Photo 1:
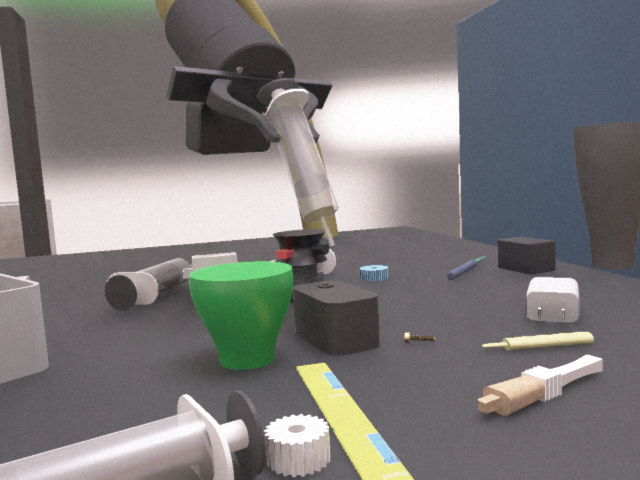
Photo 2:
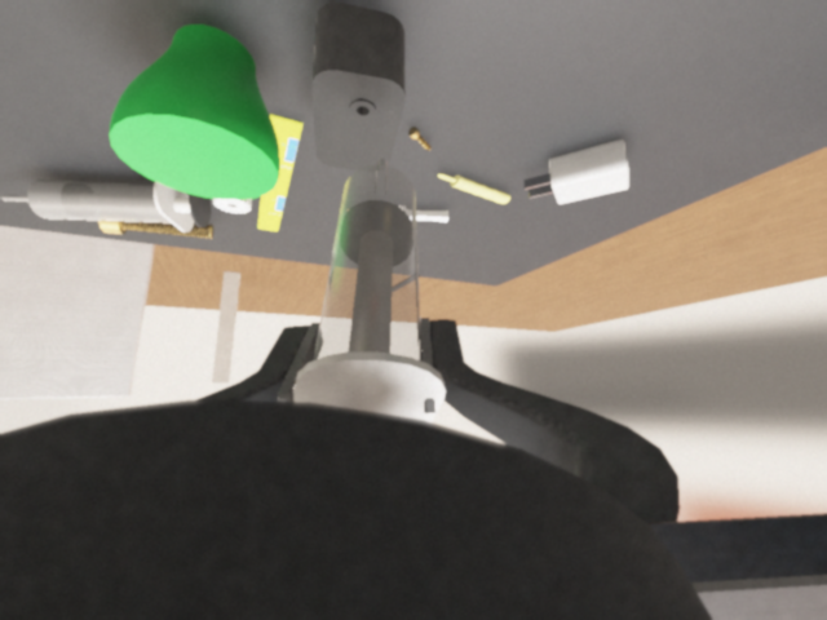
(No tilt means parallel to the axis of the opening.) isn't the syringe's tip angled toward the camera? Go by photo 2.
no
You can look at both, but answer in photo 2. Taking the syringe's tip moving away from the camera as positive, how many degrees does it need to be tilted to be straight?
-27.2°
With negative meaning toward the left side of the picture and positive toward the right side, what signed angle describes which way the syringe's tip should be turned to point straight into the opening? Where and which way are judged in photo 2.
-2.6°
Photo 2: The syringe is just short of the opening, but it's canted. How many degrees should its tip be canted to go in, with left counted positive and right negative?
+2.6°
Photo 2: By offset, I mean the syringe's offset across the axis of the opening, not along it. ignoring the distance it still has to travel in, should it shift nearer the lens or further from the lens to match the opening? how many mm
further from the lens, 1.7 mm
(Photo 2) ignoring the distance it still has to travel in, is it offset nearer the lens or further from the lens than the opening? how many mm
nearer the lens, 1.7 mm
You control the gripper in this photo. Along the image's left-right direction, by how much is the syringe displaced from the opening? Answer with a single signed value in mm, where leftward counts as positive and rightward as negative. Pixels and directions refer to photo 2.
-7.6 mm
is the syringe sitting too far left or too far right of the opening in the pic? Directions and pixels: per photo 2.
too far right
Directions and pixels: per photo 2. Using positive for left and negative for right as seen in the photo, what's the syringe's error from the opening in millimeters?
-7.6 mm
